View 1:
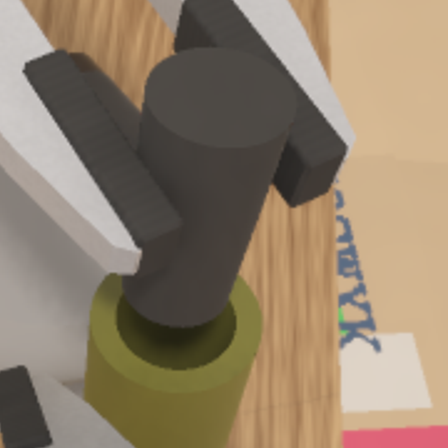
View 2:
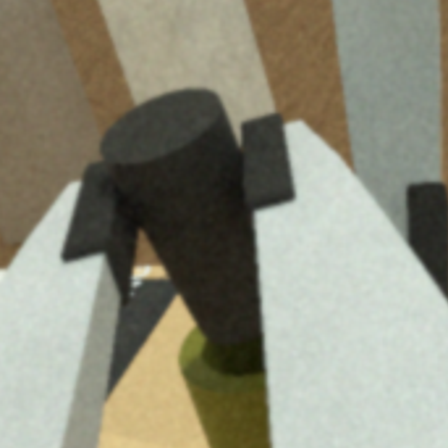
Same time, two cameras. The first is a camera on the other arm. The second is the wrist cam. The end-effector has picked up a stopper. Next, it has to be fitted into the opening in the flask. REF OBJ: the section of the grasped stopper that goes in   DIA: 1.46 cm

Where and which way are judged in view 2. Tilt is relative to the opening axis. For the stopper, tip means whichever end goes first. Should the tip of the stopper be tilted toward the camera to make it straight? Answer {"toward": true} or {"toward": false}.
{"toward": true}
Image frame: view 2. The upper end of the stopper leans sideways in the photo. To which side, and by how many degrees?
Left, 6°
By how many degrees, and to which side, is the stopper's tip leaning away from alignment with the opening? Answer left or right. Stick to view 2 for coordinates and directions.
6 degrees, right
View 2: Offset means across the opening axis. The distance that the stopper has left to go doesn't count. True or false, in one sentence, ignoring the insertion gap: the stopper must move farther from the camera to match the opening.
True, it must move farther from the camera.
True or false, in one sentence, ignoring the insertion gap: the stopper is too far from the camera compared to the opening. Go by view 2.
False, it is not too far from the camera.
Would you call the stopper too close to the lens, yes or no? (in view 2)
Yes
